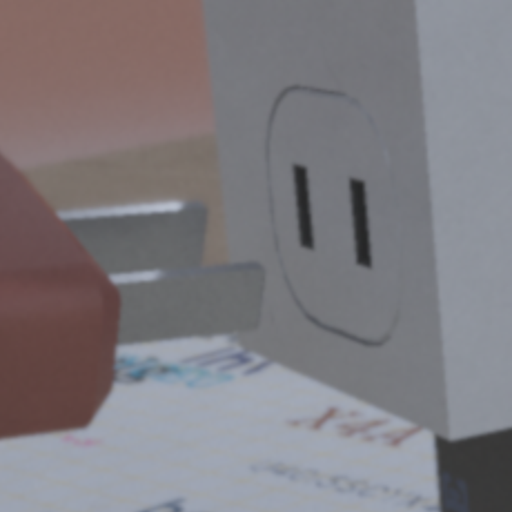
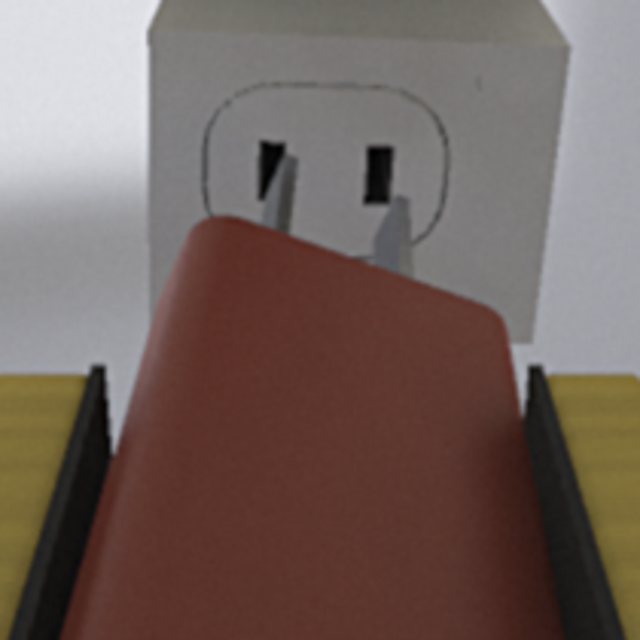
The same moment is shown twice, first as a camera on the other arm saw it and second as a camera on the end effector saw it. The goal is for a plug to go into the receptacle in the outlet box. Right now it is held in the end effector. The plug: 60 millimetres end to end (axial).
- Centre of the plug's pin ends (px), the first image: x=231, y=264
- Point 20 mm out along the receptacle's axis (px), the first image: x=129, y=247
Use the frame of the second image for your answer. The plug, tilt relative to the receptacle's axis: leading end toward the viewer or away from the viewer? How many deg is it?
Toward, 4°
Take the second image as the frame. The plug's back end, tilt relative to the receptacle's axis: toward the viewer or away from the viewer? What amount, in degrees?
Away, 4°
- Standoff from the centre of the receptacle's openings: 10 mm
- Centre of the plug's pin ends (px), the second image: x=336, y=196
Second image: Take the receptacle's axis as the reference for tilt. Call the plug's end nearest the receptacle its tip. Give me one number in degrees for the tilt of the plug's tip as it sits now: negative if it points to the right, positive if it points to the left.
-3°
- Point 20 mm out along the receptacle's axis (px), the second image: x=327, y=279
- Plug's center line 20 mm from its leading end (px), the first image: x=24, y=284
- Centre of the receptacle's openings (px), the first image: x=331, y=214
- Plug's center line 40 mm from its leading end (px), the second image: x=319, y=549
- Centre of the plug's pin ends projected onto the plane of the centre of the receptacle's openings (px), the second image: x=334, y=149
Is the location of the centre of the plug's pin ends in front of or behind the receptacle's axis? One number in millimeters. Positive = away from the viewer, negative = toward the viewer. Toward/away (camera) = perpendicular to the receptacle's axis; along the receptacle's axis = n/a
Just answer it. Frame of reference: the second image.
-3
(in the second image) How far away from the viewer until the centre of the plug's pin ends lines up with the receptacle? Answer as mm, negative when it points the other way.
3
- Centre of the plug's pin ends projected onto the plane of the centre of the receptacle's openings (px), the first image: x=330, y=247
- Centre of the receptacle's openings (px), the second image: x=325, y=173
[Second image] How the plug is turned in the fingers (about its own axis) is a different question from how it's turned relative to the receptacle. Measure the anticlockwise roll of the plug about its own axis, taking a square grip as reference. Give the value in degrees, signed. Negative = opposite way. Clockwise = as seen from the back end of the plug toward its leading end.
-22
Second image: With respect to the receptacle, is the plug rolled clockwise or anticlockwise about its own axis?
Clockwise
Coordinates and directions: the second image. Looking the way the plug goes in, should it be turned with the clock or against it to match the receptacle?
Against it
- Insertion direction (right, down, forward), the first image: [0.88, -0.19, 0.44]
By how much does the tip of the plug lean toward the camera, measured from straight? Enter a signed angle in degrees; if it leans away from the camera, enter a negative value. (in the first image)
-4°
